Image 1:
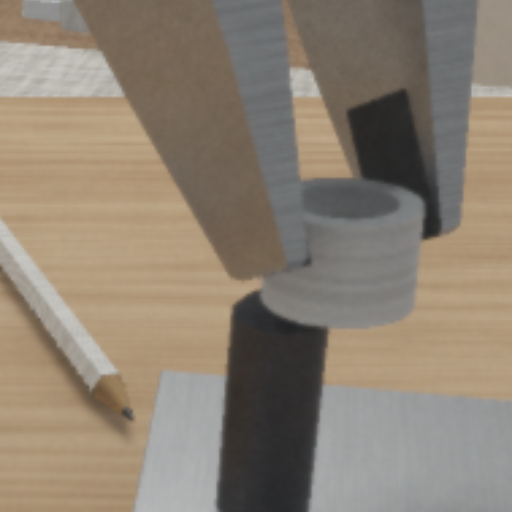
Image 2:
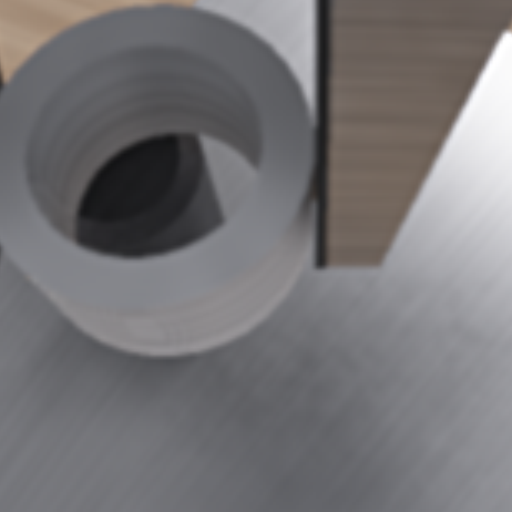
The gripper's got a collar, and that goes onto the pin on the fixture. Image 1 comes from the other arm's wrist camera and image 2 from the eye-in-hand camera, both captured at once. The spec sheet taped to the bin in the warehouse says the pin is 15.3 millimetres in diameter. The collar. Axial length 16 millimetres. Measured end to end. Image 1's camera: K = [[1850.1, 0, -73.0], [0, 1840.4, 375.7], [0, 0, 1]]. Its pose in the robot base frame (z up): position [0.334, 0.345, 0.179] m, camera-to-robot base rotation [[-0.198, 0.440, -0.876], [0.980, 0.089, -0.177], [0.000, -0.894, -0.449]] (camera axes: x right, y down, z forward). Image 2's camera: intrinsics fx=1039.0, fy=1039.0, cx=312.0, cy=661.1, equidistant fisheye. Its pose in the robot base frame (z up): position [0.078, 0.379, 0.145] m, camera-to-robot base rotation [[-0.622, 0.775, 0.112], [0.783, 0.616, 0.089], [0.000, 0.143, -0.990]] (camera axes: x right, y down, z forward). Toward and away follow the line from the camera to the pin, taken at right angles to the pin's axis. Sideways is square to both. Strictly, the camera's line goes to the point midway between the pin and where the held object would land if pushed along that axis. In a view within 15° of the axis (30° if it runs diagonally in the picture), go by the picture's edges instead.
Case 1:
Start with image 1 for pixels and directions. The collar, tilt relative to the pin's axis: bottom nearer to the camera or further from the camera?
nearer
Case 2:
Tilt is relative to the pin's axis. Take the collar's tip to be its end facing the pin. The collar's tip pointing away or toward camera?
toward
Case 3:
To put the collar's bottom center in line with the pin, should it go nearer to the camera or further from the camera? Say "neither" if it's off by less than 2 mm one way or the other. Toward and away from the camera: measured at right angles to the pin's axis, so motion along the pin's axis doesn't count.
neither
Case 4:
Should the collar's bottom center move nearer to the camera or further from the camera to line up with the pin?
further
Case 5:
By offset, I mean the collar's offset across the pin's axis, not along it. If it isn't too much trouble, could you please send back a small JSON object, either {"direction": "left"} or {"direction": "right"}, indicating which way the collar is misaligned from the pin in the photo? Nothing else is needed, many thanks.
{"direction": "right"}
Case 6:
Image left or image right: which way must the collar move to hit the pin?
Image left
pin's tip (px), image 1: [281, 302]
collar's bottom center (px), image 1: [337, 300]
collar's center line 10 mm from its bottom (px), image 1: [341, 240]
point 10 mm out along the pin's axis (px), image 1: [287, 243]
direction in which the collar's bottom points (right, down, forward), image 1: [0.02, 0.91, 0.41]
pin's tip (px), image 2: [112, 158]
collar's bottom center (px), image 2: [171, 221]
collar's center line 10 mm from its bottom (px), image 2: [154, 178]
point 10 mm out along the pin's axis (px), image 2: [89, 117]
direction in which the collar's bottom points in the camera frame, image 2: [-0.01, -0.10, 1.00]
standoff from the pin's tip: 1.8 mm
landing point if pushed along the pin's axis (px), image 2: [174, 226]
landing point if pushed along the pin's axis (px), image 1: [335, 311]
